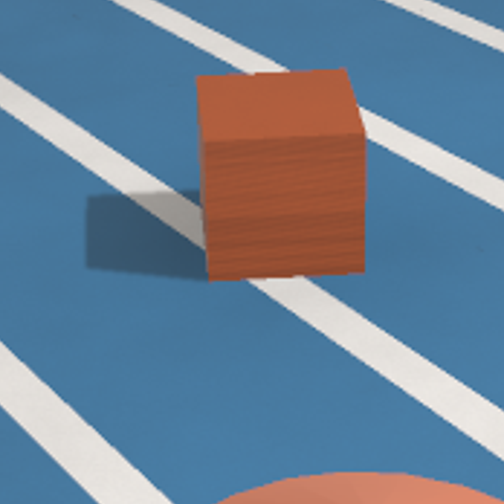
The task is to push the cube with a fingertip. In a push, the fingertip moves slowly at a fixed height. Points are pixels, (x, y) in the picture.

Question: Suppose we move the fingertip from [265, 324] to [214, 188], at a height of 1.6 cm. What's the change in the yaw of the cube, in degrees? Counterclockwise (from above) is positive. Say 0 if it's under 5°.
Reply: -33
